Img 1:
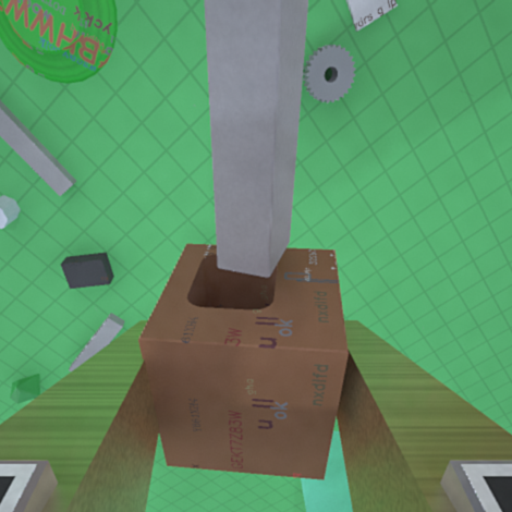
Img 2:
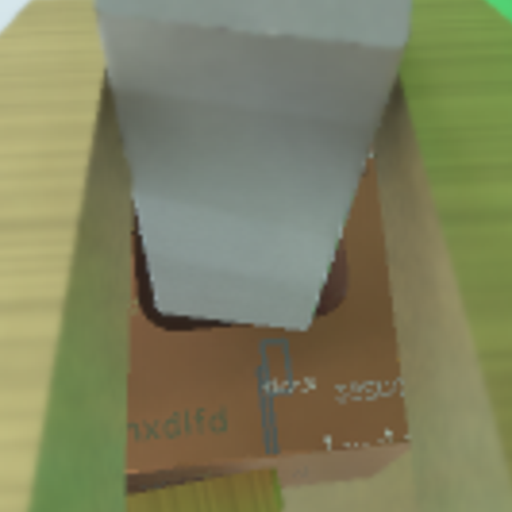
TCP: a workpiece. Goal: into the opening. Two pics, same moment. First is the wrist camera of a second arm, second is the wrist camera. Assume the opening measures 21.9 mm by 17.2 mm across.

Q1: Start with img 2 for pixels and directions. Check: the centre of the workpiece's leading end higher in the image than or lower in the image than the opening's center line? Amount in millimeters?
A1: lower, 4.4 mm
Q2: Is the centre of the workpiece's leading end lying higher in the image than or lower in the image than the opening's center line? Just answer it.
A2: lower
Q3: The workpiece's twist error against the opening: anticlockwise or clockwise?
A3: The twist error is clockwise.
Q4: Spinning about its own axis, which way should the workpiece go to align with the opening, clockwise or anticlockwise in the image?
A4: It should go anticlockwise.
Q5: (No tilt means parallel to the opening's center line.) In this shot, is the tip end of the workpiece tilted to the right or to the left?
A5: It's tilted to the right.
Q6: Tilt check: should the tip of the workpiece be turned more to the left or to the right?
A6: left
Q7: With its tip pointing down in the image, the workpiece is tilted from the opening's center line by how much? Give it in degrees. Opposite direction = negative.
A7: -1
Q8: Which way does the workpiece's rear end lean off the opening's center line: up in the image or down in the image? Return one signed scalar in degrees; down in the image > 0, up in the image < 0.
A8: 1
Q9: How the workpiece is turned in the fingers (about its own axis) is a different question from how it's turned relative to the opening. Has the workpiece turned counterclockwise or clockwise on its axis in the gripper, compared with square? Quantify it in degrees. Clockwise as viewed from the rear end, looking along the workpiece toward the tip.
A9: clockwise, 9°
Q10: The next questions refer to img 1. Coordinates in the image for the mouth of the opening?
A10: (234,279)
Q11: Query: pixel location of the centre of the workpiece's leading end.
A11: (255,253)
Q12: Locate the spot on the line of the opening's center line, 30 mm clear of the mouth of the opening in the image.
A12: (229,120)
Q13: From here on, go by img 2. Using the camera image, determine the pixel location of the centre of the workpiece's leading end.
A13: (238,269)
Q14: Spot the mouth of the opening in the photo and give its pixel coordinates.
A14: (238,242)
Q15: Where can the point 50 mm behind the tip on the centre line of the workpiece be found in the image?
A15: (249,111)
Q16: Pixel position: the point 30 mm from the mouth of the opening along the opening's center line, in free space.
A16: (255,154)
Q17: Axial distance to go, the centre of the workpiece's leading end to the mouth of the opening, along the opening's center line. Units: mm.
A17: 6.5 mm
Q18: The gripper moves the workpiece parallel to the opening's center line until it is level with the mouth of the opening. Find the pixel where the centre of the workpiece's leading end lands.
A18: (235,284)
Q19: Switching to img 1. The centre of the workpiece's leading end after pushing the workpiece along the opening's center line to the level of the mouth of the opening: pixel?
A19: (255,282)
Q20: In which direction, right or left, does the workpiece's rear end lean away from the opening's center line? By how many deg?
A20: right, 1°
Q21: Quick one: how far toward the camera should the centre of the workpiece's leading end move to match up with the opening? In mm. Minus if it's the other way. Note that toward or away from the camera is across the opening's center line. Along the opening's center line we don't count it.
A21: -1.3
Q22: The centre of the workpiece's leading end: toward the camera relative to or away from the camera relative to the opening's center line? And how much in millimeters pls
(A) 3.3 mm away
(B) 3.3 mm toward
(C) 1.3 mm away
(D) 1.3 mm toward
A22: D
